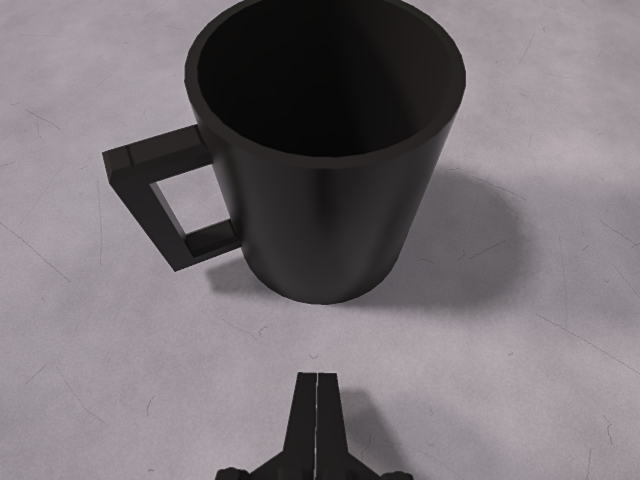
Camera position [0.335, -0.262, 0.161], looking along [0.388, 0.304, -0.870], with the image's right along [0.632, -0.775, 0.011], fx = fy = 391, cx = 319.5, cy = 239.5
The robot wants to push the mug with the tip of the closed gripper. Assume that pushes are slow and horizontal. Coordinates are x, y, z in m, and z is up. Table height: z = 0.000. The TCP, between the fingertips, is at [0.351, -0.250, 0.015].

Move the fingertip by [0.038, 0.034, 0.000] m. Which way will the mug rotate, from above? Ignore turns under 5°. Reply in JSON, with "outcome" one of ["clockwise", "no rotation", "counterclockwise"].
{"outcome": "no rotation"}
